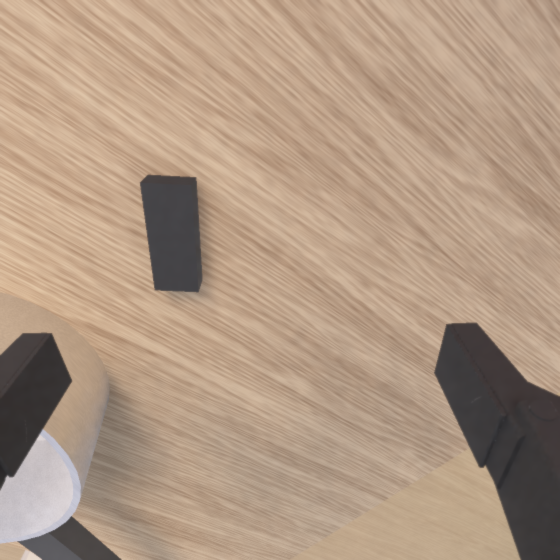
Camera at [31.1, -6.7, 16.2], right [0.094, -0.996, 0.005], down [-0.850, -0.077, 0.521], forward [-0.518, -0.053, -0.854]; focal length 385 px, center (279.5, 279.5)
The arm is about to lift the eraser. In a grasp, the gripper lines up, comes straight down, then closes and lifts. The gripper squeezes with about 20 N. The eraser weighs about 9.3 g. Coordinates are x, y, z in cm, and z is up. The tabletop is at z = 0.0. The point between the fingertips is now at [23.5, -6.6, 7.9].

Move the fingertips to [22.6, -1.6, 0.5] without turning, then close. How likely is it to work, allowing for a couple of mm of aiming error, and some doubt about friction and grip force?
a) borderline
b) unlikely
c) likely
c
